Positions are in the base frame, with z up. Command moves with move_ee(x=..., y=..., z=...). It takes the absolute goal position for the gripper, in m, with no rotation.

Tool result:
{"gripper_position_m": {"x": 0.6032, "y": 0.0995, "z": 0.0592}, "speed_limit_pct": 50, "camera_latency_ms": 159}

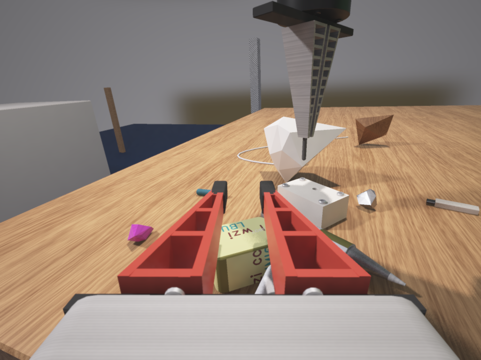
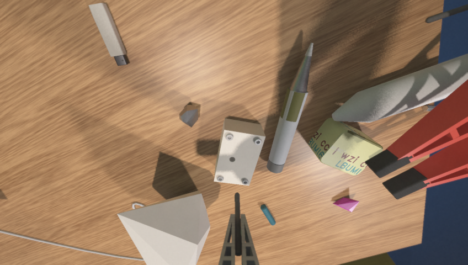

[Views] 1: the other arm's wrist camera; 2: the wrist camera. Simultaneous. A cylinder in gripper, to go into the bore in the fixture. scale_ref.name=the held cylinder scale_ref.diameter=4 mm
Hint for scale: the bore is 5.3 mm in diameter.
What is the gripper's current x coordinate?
0.6032

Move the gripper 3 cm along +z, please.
move_ee(x=0.6032, y=0.0995, z=0.0892)
